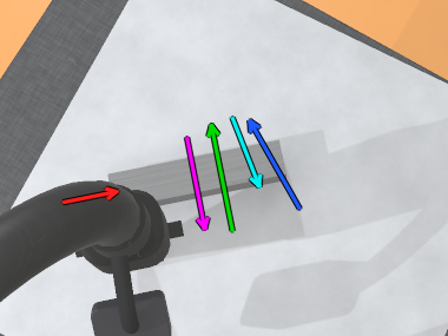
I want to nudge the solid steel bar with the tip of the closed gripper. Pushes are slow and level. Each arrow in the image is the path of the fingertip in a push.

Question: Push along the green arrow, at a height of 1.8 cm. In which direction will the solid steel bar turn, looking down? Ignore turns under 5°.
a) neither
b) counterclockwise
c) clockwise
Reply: b

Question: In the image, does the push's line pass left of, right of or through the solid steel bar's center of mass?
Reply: Right of it

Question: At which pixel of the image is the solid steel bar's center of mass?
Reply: (198, 177)

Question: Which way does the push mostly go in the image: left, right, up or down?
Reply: up

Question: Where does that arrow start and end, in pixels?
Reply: From (232, 230) to (211, 125)
